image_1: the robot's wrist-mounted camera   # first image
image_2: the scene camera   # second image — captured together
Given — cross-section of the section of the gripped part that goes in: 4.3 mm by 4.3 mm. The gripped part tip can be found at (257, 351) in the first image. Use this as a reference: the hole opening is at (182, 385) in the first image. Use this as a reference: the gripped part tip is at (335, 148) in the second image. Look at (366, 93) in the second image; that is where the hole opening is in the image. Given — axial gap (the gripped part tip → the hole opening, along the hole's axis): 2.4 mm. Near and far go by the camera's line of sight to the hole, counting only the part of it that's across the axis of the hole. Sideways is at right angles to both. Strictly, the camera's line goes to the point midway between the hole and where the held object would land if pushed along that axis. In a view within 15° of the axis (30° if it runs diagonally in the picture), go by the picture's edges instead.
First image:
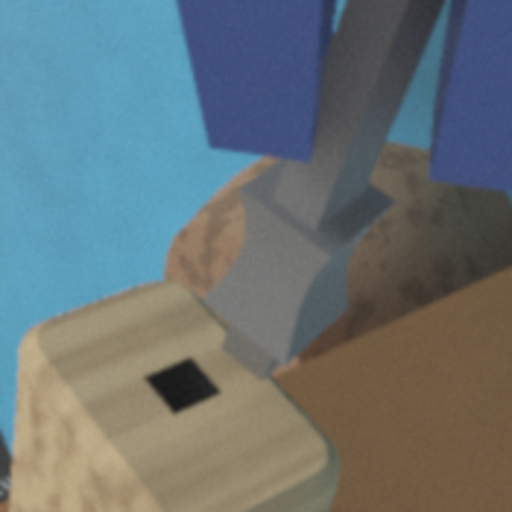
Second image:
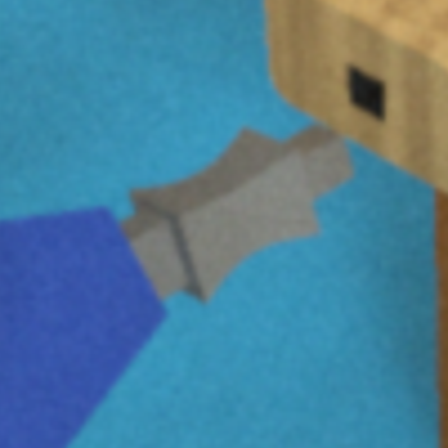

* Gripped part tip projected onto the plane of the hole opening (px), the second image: (354, 135)
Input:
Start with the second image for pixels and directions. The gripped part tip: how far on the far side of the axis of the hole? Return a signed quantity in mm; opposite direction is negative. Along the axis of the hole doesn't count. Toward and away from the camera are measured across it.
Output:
5.4
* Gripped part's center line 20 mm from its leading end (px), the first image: (328, 173)
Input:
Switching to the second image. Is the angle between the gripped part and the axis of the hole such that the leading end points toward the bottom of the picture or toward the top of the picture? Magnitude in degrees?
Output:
5 deg down
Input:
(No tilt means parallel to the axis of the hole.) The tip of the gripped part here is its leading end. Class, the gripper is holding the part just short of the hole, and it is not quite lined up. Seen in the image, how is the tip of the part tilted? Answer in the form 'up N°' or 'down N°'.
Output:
down 5°
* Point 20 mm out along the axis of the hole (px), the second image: (195, 210)
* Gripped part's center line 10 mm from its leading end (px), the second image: (243, 202)
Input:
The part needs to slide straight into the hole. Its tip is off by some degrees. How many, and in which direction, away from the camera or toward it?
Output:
7 degrees, toward the camera.
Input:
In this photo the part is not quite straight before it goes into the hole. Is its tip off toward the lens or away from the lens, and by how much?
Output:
Toward the lens, 7°
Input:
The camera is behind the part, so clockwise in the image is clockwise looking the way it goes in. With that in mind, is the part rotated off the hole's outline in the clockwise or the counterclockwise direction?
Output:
It's rotated off in the counterclockwise direction.
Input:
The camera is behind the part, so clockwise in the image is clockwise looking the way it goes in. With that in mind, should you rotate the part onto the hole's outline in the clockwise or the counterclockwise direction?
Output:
Rotate it in the clockwise direction.
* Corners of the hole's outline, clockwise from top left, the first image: (142, 377), (190, 356), (222, 393), (174, 415)
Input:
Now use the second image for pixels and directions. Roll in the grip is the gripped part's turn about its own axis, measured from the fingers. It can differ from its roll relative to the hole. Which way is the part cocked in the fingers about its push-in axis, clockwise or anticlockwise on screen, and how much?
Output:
clockwise, 29°
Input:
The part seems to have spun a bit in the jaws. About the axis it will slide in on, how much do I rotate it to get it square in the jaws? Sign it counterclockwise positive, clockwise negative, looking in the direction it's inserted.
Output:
29°
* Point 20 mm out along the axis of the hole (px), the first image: (214, 187)
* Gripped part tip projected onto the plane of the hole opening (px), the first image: (253, 372)
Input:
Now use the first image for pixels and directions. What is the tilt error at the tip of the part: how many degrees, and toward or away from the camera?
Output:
5° away from the camera
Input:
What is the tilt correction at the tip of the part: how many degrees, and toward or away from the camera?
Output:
5° toward the camera
